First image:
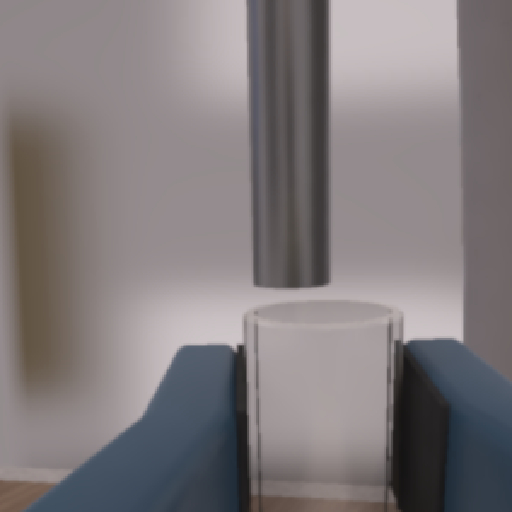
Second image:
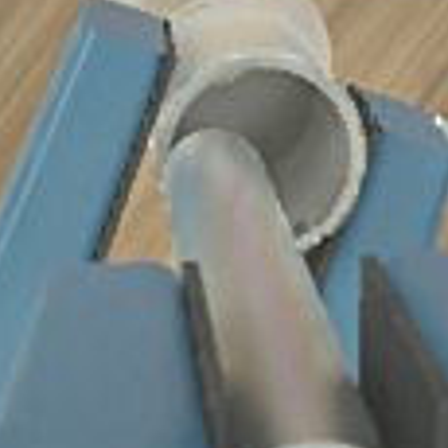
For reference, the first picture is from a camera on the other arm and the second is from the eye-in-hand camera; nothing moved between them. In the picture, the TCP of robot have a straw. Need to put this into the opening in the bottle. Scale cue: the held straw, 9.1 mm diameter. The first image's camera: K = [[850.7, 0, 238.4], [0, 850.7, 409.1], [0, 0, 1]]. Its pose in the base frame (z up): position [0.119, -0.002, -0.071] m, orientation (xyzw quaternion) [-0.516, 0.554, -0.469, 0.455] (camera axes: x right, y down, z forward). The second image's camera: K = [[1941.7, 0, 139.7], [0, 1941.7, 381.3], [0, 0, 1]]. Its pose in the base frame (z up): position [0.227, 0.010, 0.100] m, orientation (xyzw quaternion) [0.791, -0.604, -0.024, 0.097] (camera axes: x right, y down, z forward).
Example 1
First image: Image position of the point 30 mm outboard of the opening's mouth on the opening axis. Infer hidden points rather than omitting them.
(322, 41)
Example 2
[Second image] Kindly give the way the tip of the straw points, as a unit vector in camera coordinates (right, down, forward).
[-0.03, -0.31, 0.95]
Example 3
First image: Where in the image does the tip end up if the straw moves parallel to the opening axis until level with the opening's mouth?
(292, 315)
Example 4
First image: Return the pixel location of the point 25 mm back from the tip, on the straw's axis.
(289, 51)
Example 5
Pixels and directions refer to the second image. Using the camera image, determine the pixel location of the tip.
(213, 180)
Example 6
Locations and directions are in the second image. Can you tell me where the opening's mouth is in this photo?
(260, 158)
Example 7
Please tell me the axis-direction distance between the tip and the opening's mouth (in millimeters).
3.8 mm
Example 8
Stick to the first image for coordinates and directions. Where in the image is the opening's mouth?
(322, 311)
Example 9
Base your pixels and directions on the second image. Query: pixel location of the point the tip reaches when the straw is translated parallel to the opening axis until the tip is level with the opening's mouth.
(211, 171)
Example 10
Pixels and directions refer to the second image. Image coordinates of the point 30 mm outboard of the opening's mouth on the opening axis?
(294, 237)
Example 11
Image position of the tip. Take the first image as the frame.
(291, 283)
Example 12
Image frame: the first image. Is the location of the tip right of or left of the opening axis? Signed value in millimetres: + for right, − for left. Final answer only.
-3.6
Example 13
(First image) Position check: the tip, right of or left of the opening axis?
Left
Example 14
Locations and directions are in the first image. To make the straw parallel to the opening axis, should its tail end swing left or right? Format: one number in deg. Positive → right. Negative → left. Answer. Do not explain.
0
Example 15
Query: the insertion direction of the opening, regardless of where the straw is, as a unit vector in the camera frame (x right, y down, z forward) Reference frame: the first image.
[0.03, 0.96, 0.28]
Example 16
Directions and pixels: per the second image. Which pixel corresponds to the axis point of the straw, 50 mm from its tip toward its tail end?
(261, 344)
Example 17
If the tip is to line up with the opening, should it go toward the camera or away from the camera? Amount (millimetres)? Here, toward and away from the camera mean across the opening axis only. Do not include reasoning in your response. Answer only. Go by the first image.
Away, 2.8 mm
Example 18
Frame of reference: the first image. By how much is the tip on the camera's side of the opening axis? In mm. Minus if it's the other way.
+2.8
